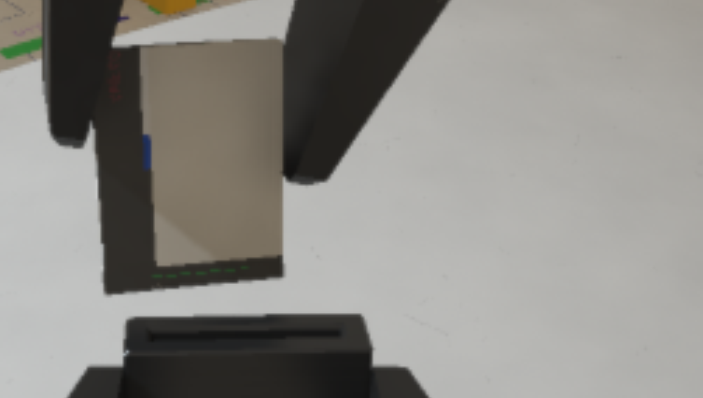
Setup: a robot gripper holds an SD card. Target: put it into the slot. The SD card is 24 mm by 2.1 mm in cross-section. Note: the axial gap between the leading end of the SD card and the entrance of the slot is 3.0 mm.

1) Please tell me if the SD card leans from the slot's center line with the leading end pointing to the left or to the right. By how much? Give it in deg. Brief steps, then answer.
Leading end at (194, 284)
30 mm back along its center line: (186, 58)
If it were straight, that would be at (191, 65)
The difference has a component of 5.8 px to the left
At about 8.17 px/mm, that's 5.8 / 8.17 = 0.7 mm
Its back end leans asin(0.7 / 30) = 1° that way, so its leading end points to the right
Final answer: 1° right
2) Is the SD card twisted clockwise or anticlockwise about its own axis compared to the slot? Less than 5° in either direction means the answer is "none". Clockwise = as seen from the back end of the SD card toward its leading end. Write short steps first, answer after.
Across its leading end, its midline runs from (104, 293) to (281, 276)
Matched to the slot, that would run from (104, 288) to (284, 281)
So it's rolled about 10° anticlockwise
Final answer: Anticlockwise
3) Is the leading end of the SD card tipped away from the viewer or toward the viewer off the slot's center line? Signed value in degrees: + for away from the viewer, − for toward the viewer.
-8
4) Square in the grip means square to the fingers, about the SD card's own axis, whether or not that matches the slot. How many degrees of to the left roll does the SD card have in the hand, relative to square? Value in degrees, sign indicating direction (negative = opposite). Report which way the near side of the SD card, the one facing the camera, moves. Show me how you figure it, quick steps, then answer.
Across its leading end, its midline runs from (104, 293) to (281, 276)
Square in the fingers, that would run from (104, 294) to (280, 274)
So it's rolled about 3° to the left
Final answer: 3
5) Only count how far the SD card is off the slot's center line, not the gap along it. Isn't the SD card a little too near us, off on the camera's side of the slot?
No
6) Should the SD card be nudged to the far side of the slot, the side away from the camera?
No
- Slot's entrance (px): (247, 331)
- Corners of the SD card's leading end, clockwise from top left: (103, 291), (279, 273), (283, 278), (105, 296)
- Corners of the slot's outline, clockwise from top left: (151, 328), (340, 325), (343, 335), (151, 339)
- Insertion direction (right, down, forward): [-0.03, 0.82, 0.57]
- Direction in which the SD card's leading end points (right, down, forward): [0.01, 0.90, 0.44]
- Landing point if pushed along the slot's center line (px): (194, 304)
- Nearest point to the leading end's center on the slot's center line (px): (247, 310)
